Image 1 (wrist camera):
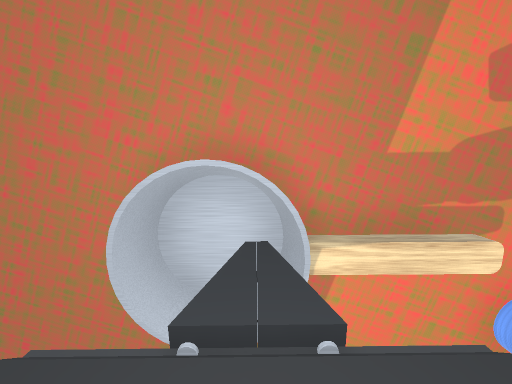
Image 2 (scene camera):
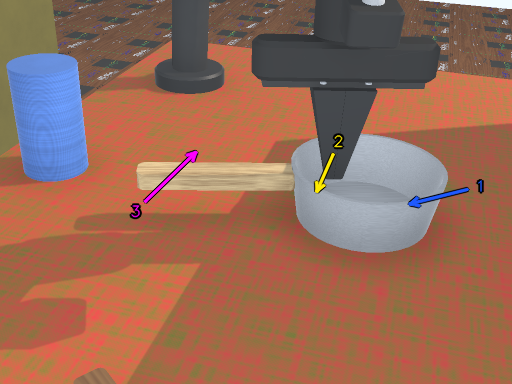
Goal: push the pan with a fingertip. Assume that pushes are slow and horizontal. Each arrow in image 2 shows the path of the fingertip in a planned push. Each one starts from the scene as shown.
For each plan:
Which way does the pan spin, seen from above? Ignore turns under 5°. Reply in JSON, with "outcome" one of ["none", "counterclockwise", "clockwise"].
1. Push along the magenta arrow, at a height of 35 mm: {"outcome": "clockwise"}
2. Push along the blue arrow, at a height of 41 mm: {"outcome": "clockwise"}
